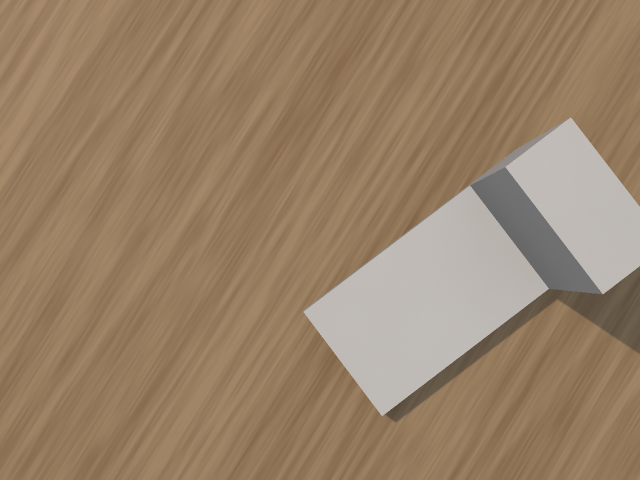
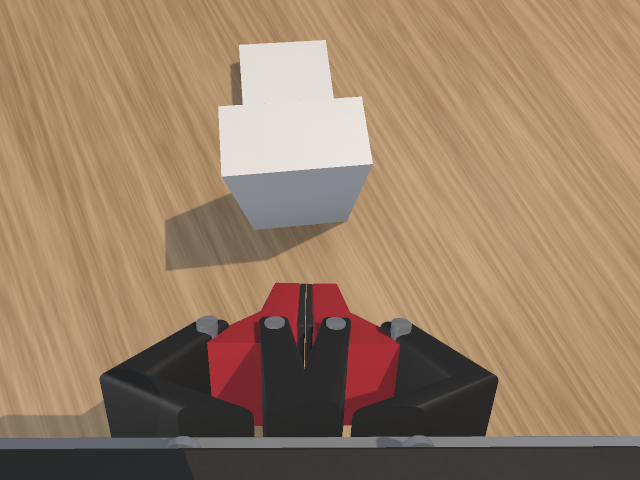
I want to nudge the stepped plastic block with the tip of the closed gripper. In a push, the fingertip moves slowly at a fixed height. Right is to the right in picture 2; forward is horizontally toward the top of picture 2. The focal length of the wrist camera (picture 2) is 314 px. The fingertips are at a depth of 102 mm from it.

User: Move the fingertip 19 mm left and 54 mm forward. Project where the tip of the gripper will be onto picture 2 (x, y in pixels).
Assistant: [253, 162]

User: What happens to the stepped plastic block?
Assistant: It slides, and turns clockwise by about 15° (seen from above).

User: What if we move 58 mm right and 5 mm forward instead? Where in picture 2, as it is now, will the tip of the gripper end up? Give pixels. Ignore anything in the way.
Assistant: [478, 299]

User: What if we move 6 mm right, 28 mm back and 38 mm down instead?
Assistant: [317, 382]
